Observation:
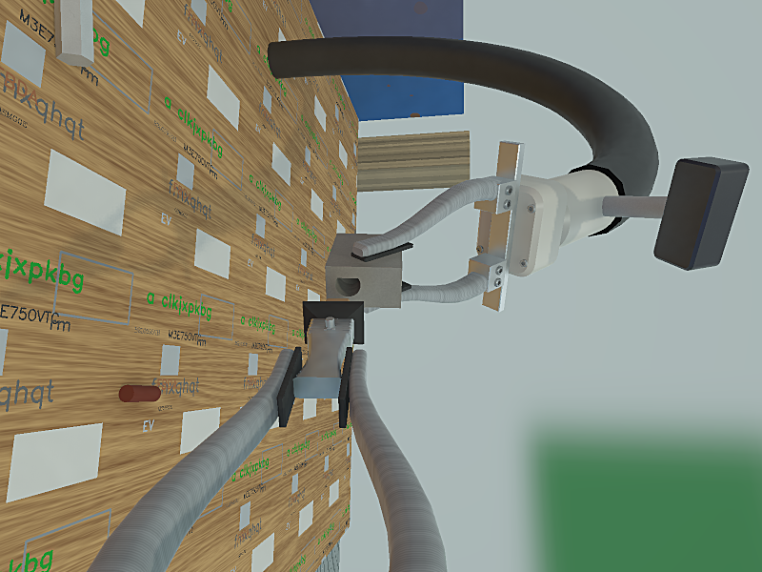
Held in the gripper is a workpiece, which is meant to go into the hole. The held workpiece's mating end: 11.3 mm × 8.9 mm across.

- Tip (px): x=338, y=304
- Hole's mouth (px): x=347, y=285
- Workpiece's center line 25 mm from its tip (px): x=332, y=329
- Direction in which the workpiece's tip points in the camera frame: [0.01, -0.36, 0.93]
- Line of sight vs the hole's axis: 24.6 degrees
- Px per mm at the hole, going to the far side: 2.0
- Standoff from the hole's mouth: 9 mm
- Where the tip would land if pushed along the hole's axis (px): x=340, y=296
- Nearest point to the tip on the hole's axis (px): x=345, y=293
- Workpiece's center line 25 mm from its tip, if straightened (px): x=331, y=332
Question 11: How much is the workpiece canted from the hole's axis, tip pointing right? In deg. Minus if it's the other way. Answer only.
-0.3
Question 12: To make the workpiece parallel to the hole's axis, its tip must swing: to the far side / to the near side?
Near side
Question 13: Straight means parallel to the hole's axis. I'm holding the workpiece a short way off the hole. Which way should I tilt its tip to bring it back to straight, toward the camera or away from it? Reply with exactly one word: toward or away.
toward
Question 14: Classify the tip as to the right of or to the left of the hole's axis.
Left
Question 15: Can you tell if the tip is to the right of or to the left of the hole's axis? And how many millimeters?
2 mm left
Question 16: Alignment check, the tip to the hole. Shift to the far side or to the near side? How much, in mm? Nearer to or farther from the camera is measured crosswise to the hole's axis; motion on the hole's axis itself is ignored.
6 mm to the near side
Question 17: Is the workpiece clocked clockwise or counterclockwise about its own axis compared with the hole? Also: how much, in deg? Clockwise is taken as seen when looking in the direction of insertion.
0.5 degrees counterclockwise
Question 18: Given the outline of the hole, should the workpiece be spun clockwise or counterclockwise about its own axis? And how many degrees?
0.5 degrees clockwise
